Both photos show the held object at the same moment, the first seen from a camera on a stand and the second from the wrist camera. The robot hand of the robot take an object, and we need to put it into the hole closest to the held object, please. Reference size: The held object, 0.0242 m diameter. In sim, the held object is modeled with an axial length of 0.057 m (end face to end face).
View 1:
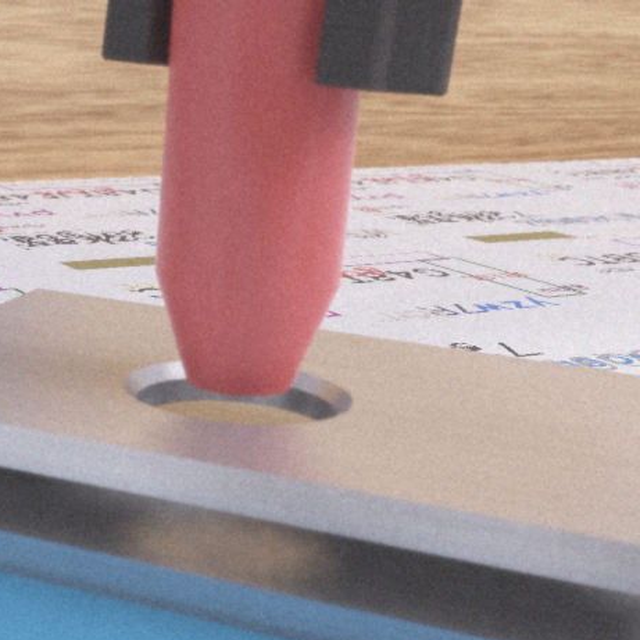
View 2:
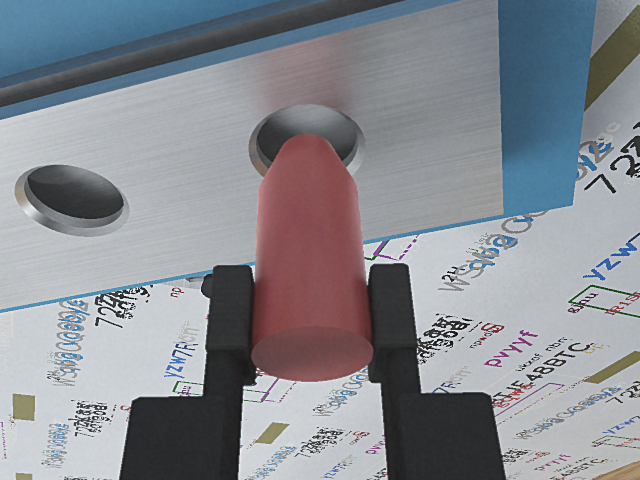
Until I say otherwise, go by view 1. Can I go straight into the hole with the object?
Yes. It's lined up and straight, so guide it straight in.
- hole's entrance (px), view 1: (236, 390)
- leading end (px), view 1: (237, 382)
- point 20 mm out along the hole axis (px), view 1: (249, 243)
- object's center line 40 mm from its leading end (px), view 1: (264, 79)
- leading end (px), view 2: (306, 154)
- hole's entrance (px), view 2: (307, 151)
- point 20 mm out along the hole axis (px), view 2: (309, 209)
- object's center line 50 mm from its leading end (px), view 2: (311, 323)
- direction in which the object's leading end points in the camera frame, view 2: [-0.03, -0.79, 0.61]
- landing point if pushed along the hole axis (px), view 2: (306, 150)
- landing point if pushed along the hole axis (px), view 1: (236, 390)
